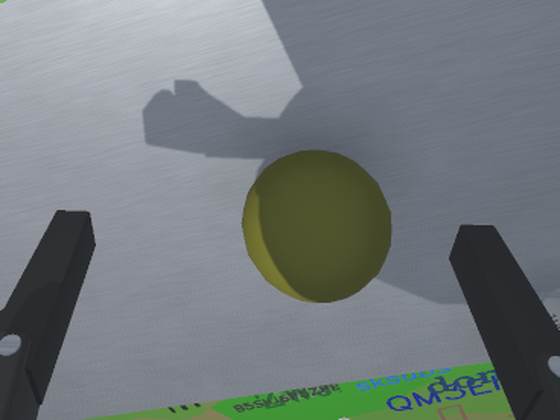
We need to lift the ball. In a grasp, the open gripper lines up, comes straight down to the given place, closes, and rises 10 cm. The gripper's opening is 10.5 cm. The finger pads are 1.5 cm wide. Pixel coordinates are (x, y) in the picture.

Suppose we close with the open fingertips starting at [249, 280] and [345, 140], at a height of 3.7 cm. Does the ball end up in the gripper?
Yes
